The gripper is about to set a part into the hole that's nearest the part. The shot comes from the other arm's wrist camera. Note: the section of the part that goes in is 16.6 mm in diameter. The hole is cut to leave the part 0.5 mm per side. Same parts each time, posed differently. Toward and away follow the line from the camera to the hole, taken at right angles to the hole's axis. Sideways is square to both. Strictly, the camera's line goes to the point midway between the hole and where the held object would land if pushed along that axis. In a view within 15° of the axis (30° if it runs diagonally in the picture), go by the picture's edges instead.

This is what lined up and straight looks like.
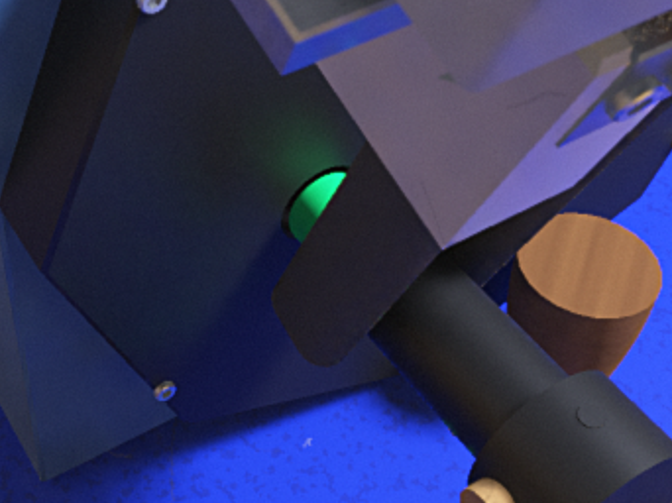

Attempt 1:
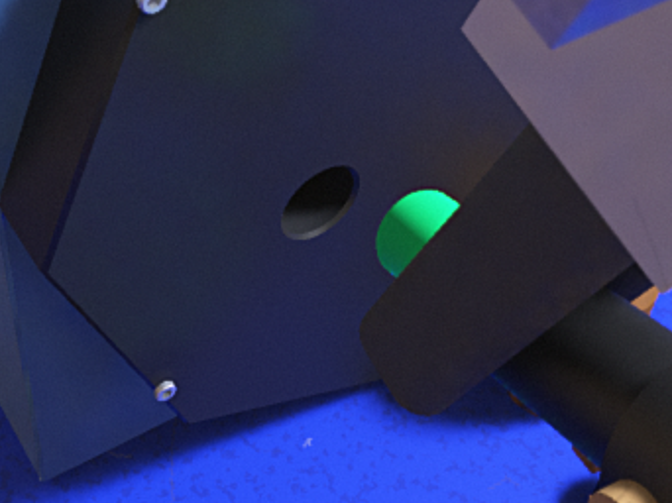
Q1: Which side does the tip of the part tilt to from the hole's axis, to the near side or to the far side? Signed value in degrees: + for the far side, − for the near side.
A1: 17
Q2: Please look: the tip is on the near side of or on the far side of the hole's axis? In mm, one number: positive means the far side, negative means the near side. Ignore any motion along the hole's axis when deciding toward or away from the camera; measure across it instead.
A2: -14.8
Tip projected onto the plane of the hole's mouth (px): (325, 142)
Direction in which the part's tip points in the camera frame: [-0.37, -0.36, 0.86]

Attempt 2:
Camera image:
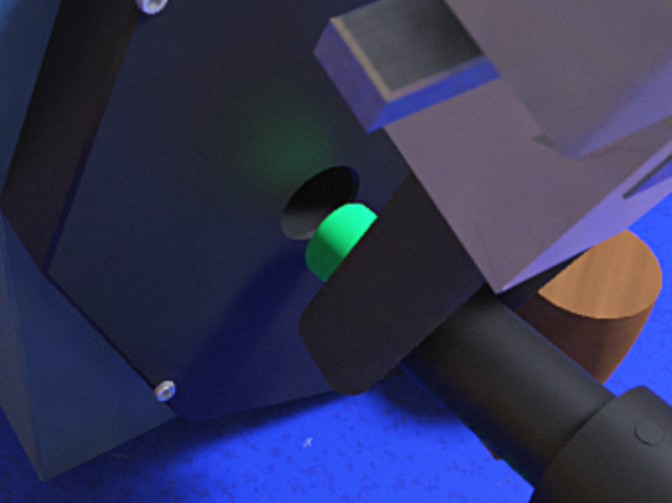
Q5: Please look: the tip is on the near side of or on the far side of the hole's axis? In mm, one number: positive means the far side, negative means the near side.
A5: 3.1
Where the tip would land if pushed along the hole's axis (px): (317, 217)
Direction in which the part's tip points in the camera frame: [-0.57, -0.53, 0.62]
